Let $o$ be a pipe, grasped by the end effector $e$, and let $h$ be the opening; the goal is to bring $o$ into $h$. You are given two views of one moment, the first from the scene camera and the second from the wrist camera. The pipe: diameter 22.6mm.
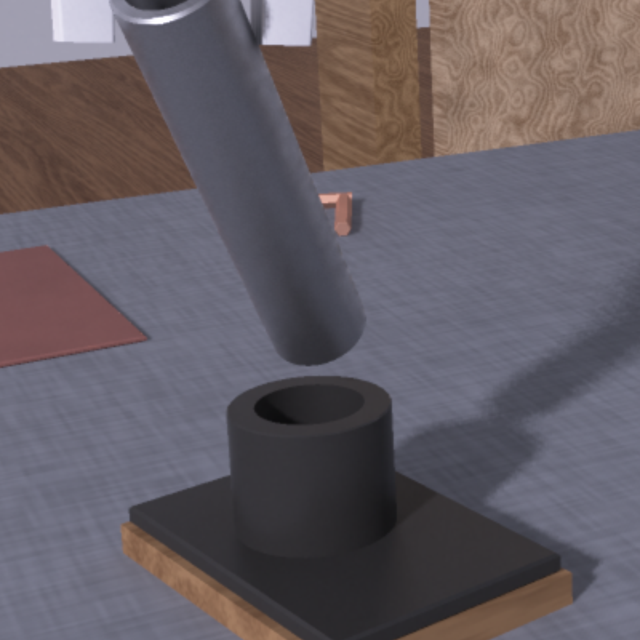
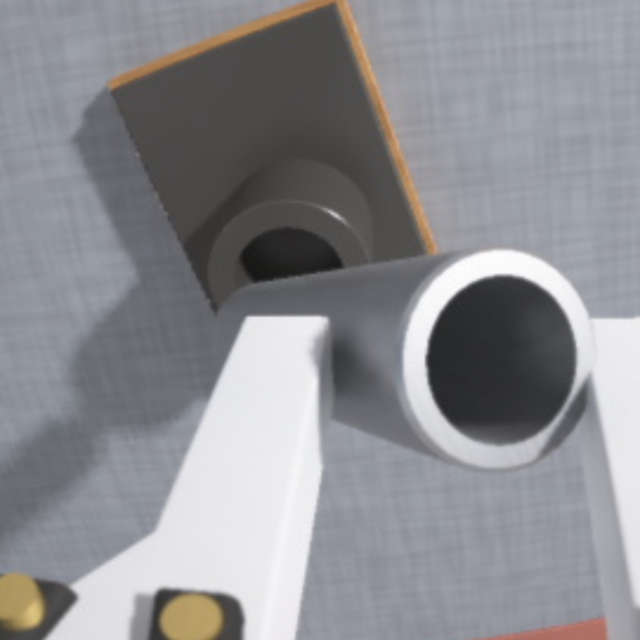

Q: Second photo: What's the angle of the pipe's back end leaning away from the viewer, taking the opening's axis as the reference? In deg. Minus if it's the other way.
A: -32

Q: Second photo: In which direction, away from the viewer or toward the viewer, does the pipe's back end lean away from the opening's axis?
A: toward

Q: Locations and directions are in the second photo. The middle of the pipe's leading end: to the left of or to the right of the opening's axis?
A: left

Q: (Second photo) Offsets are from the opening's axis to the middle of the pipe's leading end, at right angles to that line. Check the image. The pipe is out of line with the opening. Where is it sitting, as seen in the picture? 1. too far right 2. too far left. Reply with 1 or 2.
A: 2

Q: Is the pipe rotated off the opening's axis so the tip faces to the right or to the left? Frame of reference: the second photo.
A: left

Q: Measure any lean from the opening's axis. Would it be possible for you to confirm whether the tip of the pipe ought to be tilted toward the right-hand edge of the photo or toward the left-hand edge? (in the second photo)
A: It ought to be tilted toward the right-hand edge.

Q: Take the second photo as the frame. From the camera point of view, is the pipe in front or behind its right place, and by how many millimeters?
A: Behind, 6 mm

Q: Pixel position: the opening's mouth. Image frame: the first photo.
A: [309, 404]

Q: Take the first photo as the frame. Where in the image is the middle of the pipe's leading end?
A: [318, 326]

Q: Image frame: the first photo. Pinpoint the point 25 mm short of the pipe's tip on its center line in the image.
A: [288, 257]

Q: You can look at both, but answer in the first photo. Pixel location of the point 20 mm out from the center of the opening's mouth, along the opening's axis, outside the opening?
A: [304, 321]

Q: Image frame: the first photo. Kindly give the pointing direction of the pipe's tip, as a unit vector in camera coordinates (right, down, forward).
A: [0.18, 0.66, 0.73]

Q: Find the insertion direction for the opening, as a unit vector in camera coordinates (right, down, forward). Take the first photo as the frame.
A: [0.02, 0.97, 0.26]

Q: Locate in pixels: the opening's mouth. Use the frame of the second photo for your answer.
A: [289, 278]

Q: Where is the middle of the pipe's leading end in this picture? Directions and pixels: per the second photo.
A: [264, 335]

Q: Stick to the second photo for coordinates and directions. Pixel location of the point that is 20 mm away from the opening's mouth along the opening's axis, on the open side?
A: [282, 321]

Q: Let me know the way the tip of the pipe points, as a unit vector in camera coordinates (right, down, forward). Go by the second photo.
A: [-0.42, 0.08, 0.90]

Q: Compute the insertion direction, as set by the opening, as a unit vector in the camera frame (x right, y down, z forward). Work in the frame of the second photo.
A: [-0.09, -0.40, 0.91]

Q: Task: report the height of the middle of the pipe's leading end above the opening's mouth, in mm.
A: 17

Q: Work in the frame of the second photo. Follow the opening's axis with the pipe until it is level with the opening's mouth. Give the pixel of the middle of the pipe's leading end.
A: [272, 299]

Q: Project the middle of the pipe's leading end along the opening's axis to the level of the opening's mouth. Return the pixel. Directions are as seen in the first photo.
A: [322, 393]
